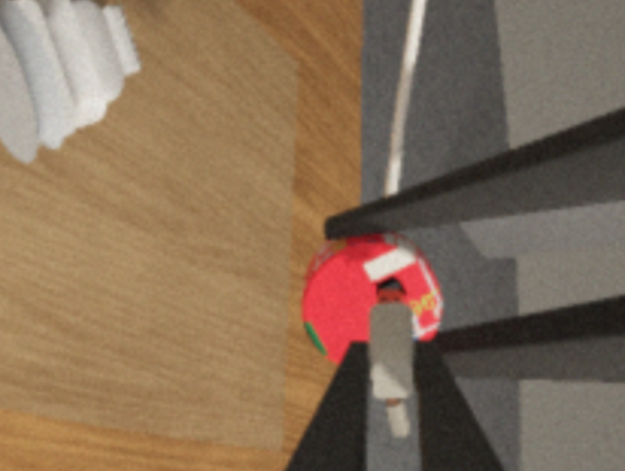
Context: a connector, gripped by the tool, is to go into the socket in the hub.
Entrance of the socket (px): [389, 290]
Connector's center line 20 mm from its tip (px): [391, 338]
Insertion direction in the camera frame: [0.05, -0.39, 0.92]
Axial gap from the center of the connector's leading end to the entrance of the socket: 12.2 mm
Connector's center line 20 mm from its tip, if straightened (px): [396, 334]
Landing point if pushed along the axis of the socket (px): [387, 285]
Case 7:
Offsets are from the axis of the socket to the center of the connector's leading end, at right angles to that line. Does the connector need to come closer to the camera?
No.
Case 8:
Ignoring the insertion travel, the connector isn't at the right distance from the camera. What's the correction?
Move it farther from the camera.
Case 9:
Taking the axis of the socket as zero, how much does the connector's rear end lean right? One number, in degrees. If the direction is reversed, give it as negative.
-4
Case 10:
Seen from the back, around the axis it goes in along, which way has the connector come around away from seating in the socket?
Clockwise
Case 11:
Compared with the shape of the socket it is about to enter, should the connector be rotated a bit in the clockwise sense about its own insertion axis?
No
